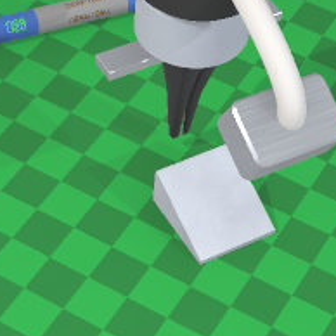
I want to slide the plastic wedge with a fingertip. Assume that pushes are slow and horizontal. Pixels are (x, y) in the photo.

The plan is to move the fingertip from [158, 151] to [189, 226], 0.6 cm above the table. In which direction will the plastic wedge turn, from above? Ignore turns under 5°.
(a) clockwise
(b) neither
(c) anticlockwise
c
